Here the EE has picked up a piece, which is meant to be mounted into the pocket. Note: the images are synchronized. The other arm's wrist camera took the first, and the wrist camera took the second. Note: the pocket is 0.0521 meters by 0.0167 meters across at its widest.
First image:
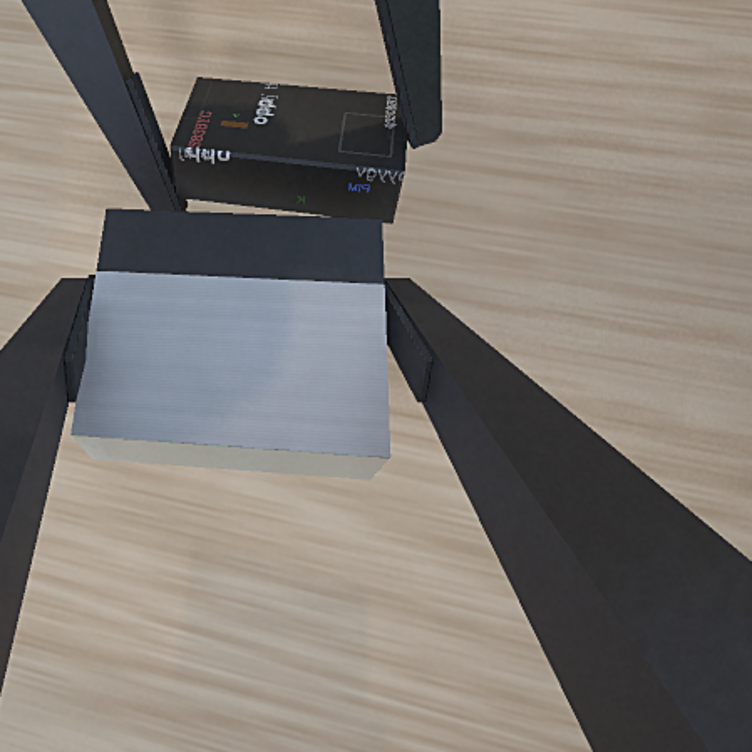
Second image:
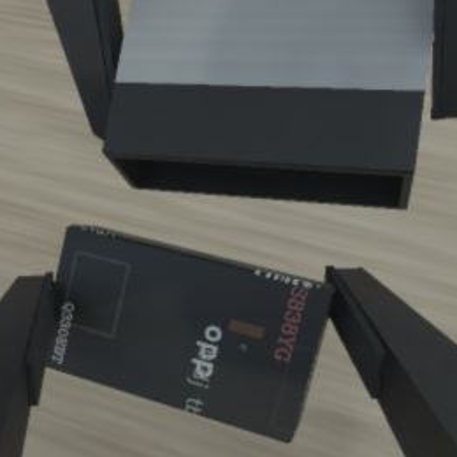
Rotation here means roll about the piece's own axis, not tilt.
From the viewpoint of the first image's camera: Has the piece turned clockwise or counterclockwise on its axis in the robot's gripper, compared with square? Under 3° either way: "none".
clockwise
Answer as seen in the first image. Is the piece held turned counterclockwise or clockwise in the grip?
clockwise
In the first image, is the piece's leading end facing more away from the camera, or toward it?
toward
